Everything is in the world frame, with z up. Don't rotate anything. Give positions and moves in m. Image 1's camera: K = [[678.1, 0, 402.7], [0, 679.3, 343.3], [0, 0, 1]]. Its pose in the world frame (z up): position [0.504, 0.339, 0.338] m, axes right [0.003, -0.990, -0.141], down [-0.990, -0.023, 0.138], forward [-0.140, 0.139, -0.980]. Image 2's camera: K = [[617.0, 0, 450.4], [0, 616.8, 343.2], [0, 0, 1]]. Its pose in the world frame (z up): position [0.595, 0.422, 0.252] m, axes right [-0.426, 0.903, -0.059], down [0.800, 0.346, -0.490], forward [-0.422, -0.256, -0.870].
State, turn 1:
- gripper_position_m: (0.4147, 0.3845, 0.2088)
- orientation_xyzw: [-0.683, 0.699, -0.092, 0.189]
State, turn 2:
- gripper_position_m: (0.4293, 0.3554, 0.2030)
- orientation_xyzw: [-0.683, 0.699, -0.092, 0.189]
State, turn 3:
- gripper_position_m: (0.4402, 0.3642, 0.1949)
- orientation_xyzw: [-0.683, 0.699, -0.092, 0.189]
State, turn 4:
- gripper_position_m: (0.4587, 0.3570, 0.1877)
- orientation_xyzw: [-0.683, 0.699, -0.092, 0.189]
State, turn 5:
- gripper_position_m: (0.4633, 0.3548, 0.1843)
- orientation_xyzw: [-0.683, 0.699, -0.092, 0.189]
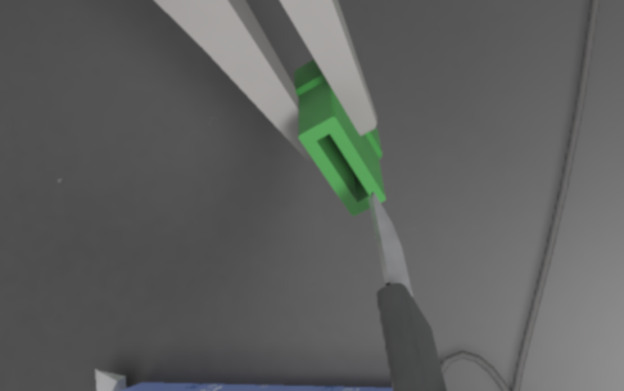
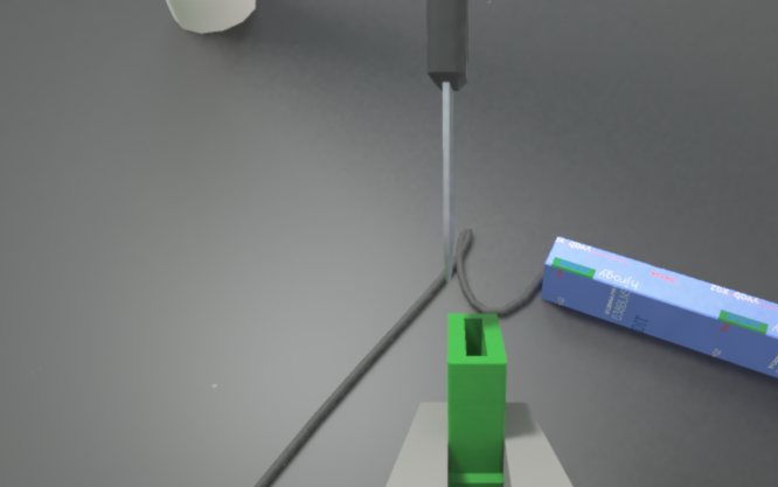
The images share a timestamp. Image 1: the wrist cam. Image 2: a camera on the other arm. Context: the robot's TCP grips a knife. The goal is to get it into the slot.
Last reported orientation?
[-0.683, 0.699, -0.092, 0.189]

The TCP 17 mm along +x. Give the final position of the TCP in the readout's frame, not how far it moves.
(0.4803, 0.3548, 0.1843)

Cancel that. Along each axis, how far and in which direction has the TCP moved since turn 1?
(0.0486, -0.0297, -0.0245)

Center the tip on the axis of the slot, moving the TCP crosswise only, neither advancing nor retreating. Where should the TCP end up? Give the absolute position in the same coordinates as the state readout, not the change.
(0.4691, 0.3649, 0.1916)
